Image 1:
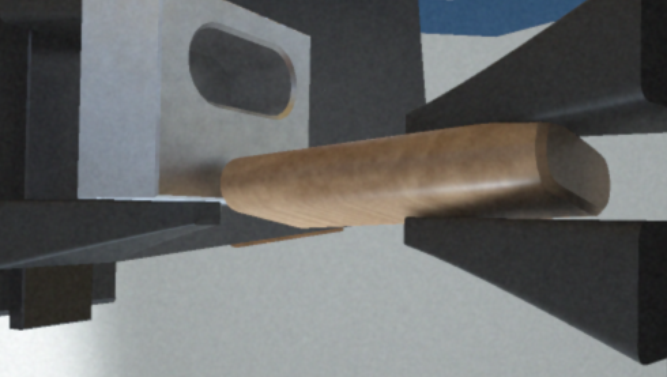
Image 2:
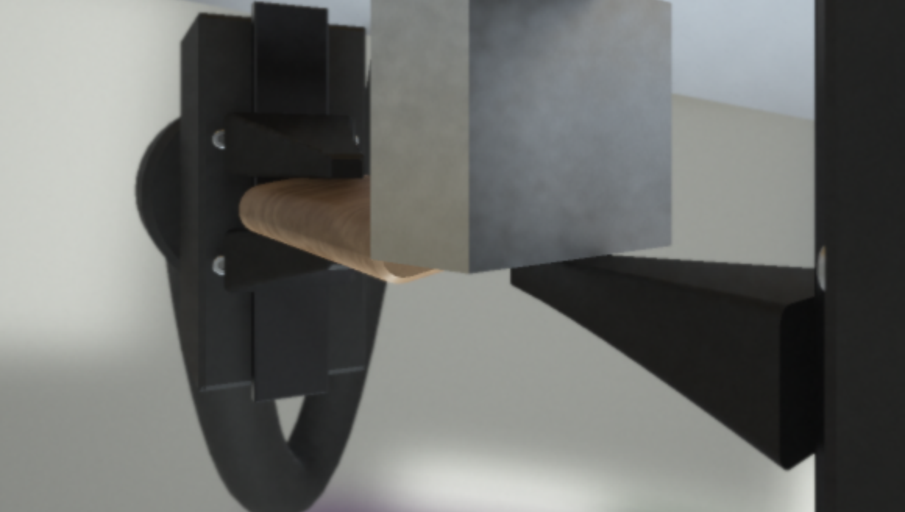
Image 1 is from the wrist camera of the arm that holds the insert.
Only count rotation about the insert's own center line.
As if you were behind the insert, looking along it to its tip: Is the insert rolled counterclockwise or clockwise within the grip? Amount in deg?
clockwise, 11 deg

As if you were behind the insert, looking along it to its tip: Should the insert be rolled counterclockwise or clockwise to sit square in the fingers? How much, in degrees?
counterclockwise, 11 deg

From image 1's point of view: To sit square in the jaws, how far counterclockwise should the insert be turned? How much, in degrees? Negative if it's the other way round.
11

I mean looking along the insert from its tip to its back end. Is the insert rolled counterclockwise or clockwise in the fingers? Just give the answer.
counterclockwise
